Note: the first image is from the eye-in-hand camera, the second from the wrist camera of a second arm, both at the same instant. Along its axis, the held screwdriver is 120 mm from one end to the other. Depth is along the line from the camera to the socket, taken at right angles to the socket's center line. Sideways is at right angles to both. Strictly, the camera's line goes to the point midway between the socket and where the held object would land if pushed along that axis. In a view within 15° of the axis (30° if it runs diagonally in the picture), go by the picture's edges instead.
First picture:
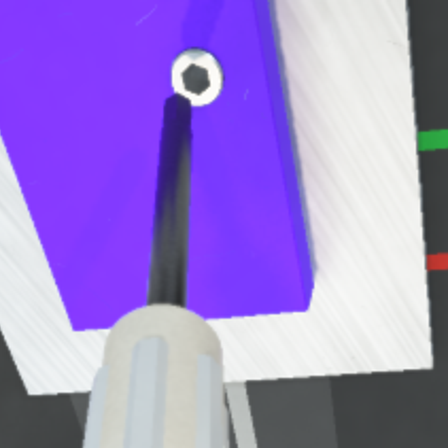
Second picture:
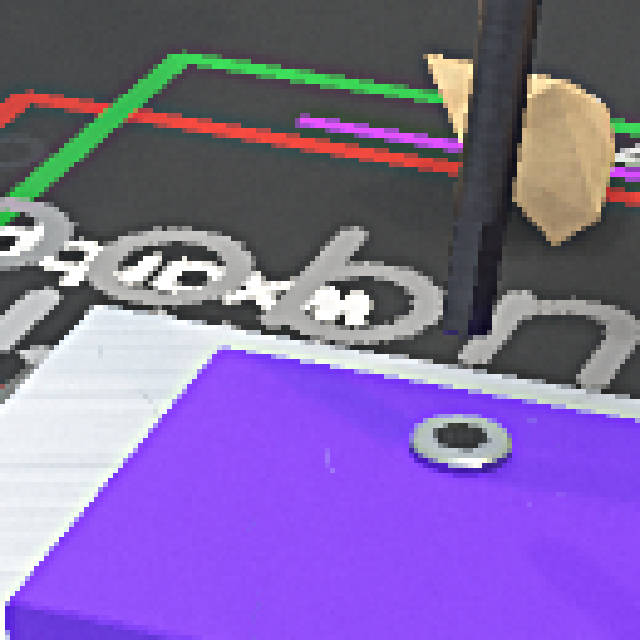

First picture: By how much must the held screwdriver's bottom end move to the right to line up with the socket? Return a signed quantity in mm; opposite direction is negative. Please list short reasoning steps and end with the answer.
Tip at [178, 107], socket at [195, 79]
Gap along the axis ≈ 10.4 mm
Pushed straight in, it lands at [192, 79]
Its miss has a component of 3.3 px to the left
Scale that way ≈ 6.48 px/mm
Offset = 3.3 / 6.48 = 0.5 mm
Answer: 0.5
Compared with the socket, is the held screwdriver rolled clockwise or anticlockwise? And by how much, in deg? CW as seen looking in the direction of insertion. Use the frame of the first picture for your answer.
Clockwise, 13 degrees
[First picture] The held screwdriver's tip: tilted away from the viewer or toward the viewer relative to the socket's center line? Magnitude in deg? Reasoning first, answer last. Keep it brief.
Tip at [178, 107]
50 mm back along its center line: [168, 278]
If it were straight, that would be at [88, 283]
The difference has a component of 39.1 px toward the viewer
At about 7.04 px/mm, that's 39.1 / 7.04 = 5.6 mm
Its rear end leans asin(5.6 / 50) = 6° that way, so its tip points away from the viewer
Answer: Away, 6 degrees
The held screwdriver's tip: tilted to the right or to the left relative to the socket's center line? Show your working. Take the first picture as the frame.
Tip at [178, 107]
50 mm back along its center line: [168, 278]
If it were straight, that would be at [88, 283]
The difference has a component of 68.1 px to the right
At about 8.62 px/mm, that's 68.1 / 8.62 = 7.9 mm
Its rear end leans asin(7.9 / 50) = 9° that way, so its tip points to the left
Answer: Left
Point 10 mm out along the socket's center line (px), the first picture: [182, 106]
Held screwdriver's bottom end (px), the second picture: [465, 331]
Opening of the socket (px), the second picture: [461, 436]
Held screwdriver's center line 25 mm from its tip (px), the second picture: [506, 34]
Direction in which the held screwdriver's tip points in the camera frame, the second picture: [-0.07, 0.91, 0.40]
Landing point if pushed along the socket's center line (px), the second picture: [458, 439]
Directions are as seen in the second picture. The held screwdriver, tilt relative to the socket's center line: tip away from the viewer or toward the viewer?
Toward
